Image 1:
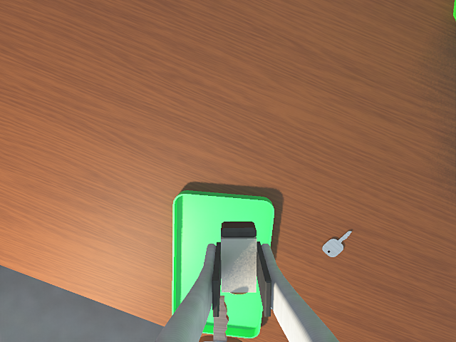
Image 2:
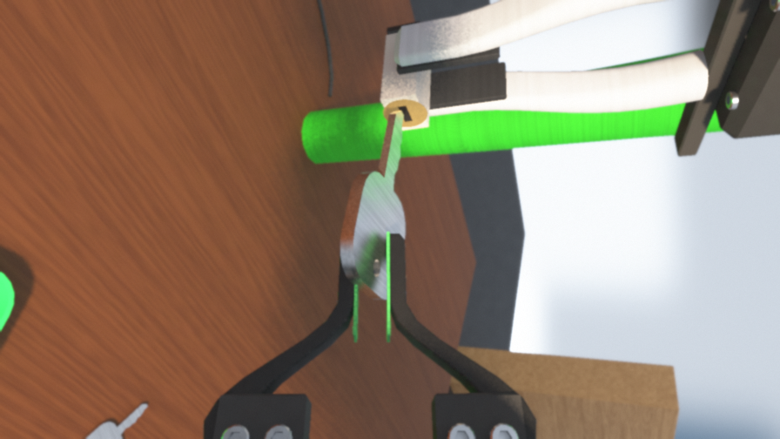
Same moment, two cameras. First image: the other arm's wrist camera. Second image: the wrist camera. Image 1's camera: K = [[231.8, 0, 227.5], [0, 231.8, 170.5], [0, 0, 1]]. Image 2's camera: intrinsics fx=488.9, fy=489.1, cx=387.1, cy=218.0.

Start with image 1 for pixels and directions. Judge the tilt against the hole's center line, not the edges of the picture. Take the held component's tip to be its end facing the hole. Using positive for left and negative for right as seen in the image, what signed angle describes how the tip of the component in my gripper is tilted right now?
-2°
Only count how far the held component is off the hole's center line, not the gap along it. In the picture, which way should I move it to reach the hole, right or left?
right
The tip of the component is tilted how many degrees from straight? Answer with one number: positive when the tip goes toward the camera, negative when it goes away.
+5°
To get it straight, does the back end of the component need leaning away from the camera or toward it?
Toward the camera
